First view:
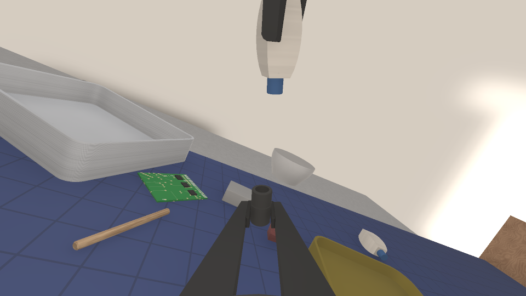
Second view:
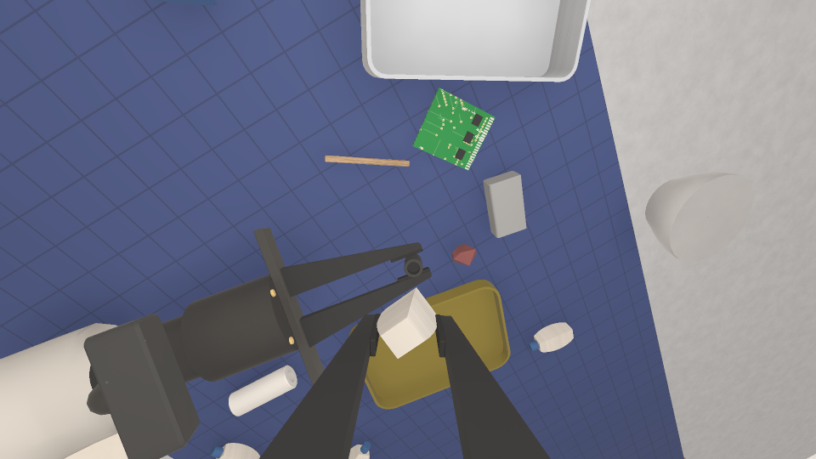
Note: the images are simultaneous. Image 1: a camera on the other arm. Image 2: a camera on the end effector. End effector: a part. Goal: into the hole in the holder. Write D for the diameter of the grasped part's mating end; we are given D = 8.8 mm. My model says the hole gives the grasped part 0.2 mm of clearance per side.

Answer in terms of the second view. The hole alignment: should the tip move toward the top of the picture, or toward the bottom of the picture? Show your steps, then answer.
Tip at [414, 299], hole at [413, 268]
Gap along the axis ≈ 60.0 mm
Pushed straight in, it lands at [413, 273]
Its miss has a component of 5.0 px toward the bottom of the picture
Scale that way ≈ 1.42 px/mm
Offset = 5.0 / 1.42 = 3.5 mm
So: Up
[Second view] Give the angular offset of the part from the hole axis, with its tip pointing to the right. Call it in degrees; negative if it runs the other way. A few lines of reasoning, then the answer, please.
Tip at [414, 299]
30 mm back along its center line: [407, 321]
If it were straight, that would be at [415, 320]
The difference has a component of 7.7 px to the left
At about 2.31 px/mm, that's 7.7 / 2.31 = 3.3 mm
Its rear end leans asin(3.3 / 30) = 6° that way, so its tip points to the right
So: 6
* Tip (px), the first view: [274, 93]
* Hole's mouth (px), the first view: [262, 189]
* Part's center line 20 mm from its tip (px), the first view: [276, 53]
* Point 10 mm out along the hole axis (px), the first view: [263, 174]
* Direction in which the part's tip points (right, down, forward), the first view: [-0.03, 0.92, 0.40]
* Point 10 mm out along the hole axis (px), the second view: [413, 271]
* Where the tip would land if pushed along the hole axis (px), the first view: [267, 190]
